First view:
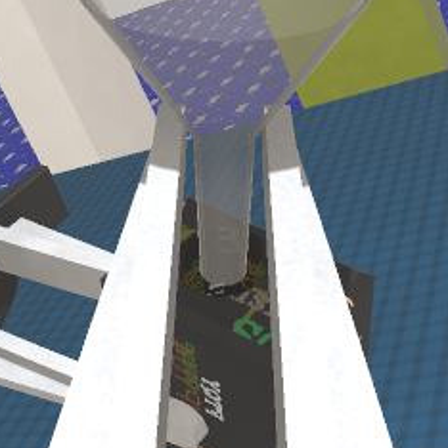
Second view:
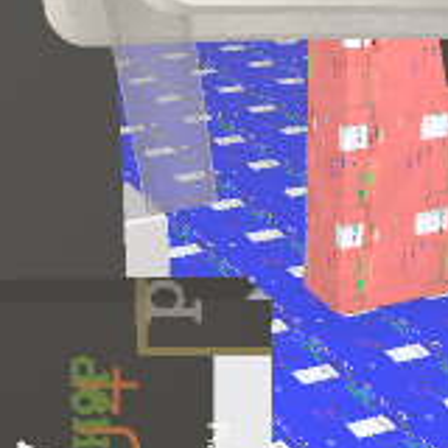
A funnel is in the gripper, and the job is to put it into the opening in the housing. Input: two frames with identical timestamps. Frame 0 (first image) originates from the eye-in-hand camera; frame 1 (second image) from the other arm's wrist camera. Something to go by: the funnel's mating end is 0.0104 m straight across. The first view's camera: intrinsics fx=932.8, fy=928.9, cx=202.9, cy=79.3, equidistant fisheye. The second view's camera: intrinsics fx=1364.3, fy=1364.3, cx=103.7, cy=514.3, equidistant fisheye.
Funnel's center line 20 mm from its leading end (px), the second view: [153, 42]
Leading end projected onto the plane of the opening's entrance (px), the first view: [225, 300]
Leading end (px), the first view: [223, 271]
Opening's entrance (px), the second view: [112, 278]
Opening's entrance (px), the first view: [222, 260]
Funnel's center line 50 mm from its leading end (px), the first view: [224, 19]
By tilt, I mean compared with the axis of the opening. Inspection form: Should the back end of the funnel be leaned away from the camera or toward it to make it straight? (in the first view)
The back end should be leaned 8° toward the camera.
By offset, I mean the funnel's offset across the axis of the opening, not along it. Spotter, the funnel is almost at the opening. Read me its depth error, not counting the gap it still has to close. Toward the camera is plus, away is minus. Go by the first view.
+10.5 mm
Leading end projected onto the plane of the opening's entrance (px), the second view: [182, 278]
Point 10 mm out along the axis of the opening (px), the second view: [111, 189]
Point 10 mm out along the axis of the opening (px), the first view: [219, 224]
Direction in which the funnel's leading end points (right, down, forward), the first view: [0.01, 0.89, 0.46]
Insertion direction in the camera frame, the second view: [0.01, 0.99, 0.17]
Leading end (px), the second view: [182, 208]
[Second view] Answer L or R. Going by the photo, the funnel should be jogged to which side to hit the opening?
L
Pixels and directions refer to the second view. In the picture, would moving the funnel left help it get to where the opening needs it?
Yes
